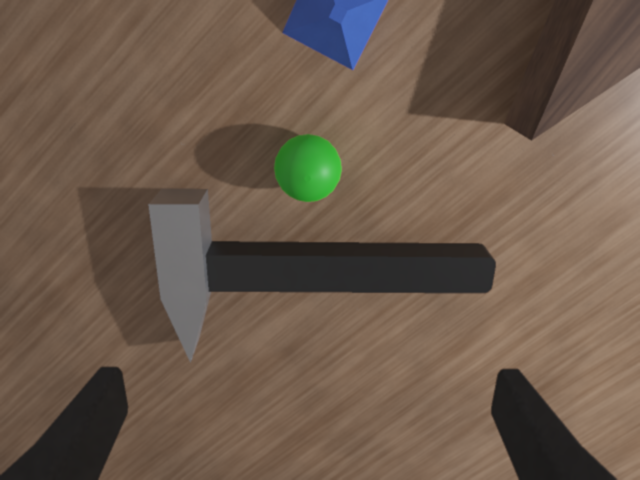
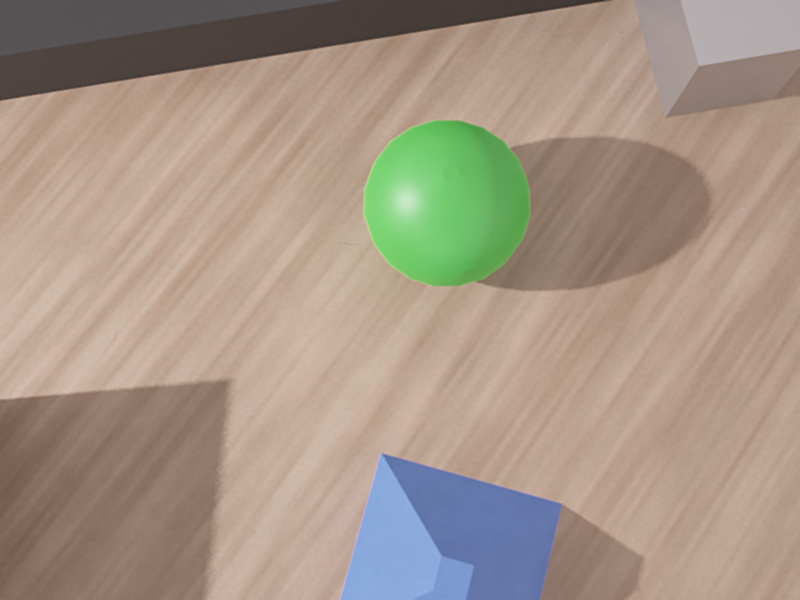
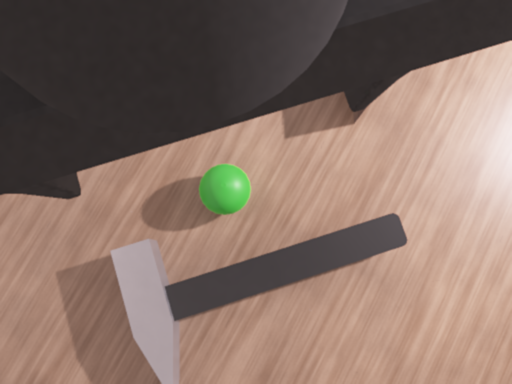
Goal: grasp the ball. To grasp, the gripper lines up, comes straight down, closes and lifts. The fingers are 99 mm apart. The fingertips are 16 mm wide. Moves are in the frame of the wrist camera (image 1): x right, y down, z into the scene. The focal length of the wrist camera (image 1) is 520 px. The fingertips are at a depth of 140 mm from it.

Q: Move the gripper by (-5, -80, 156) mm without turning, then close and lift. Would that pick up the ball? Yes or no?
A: Yes

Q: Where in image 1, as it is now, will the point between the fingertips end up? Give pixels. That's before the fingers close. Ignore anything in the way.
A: (307, 169)

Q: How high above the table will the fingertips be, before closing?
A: 22 mm

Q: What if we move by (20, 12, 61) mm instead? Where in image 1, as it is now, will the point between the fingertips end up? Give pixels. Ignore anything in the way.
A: (364, 375)

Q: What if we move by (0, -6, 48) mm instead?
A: (313, 335)

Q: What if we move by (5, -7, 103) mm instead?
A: (324, 311)

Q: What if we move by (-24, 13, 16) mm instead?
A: (232, 418)

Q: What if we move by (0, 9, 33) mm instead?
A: (312, 388)

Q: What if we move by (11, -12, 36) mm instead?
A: (344, 325)

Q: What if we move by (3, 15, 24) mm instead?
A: (320, 415)

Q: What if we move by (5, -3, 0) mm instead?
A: (330, 380)
